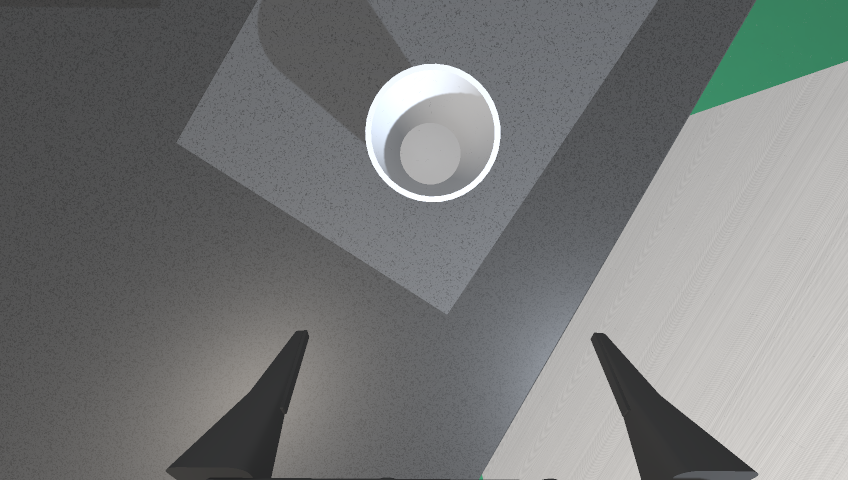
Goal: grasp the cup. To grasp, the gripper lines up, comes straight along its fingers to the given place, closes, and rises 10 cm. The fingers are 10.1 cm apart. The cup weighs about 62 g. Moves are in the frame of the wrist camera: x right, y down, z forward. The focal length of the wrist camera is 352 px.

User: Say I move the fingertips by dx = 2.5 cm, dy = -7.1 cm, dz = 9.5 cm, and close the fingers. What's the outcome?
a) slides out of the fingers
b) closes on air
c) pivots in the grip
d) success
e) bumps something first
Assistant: e

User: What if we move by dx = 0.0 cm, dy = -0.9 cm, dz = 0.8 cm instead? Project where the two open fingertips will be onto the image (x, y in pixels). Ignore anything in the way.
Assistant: [315, 304] and [581, 306]

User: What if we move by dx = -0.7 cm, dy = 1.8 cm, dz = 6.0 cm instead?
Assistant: [333, 336] and [524, 338]

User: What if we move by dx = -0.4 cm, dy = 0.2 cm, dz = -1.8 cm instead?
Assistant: [277, 355] and [607, 358]

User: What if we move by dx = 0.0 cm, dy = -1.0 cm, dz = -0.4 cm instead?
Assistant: [304, 308] and [598, 310]
